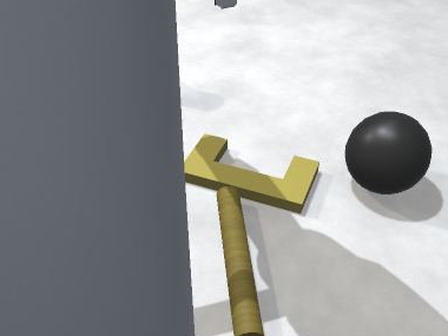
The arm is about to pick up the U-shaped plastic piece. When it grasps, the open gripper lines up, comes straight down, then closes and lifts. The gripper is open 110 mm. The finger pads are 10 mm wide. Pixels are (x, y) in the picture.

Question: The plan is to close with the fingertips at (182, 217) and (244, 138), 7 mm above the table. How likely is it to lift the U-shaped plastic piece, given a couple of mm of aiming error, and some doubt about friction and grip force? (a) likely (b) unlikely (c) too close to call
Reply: a
